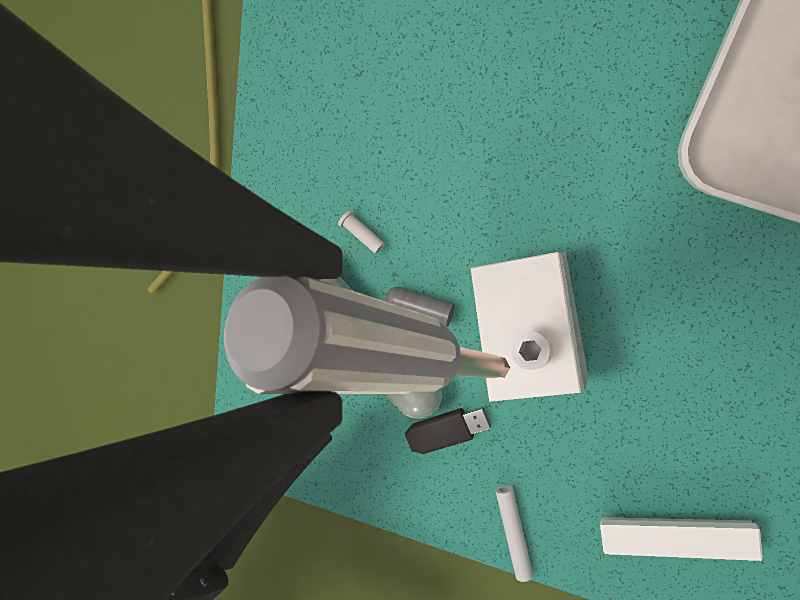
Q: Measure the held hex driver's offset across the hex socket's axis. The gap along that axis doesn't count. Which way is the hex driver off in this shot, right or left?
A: It's off to the left.
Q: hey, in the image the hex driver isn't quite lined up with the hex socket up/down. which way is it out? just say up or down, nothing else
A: down
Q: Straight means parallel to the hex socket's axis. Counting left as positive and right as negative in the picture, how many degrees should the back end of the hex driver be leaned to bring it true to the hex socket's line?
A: -3°
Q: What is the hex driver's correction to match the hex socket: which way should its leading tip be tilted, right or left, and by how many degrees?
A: Left, 3 degrees
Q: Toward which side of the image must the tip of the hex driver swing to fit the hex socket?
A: Left
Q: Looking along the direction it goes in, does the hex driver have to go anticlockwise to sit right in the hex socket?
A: Yes
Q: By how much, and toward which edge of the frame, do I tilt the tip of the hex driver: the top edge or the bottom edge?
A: 4° toward the top edge
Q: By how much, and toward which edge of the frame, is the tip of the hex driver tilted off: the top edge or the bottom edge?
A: 4° toward the bottom edge
